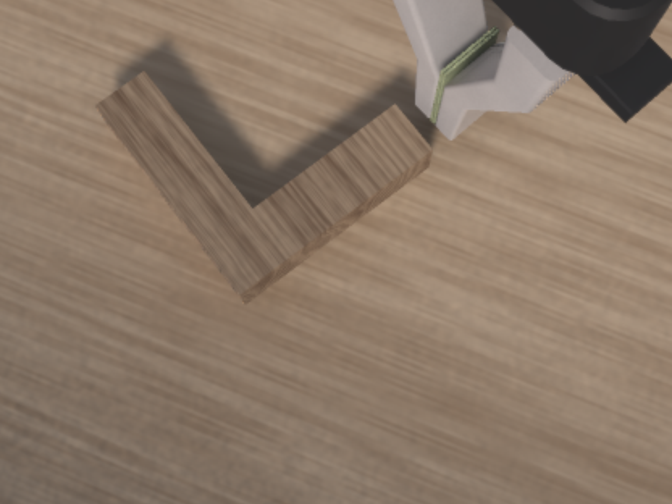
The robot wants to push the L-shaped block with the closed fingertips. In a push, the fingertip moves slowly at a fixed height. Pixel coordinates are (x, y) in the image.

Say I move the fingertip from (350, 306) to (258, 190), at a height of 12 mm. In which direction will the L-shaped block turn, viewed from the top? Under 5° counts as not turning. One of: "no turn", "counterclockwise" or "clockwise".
no turn
